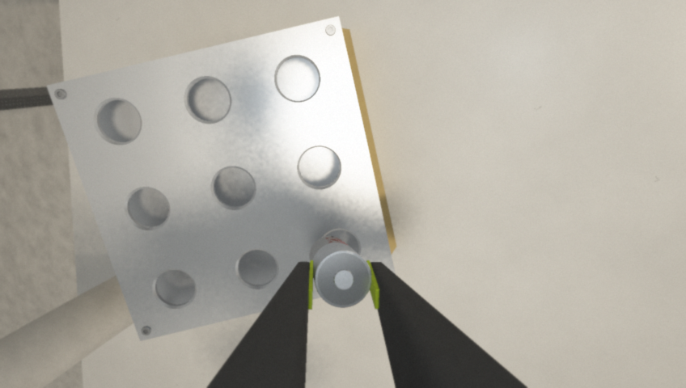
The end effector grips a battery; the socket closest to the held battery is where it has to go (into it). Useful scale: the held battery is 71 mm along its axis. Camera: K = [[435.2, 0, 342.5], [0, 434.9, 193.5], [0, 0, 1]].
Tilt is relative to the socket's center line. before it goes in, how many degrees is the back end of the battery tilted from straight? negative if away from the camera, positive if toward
+12°
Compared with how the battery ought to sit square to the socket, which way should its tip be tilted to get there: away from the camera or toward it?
Toward it
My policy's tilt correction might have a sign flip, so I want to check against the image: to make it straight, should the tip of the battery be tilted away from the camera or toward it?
The tip should be tilted toward the camera.
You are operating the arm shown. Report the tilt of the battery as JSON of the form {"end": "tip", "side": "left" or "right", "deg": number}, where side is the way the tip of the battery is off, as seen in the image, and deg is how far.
{"end": "tip", "side": "left", "deg": 4}
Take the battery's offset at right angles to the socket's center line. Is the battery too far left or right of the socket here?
left
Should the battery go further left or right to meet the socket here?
right
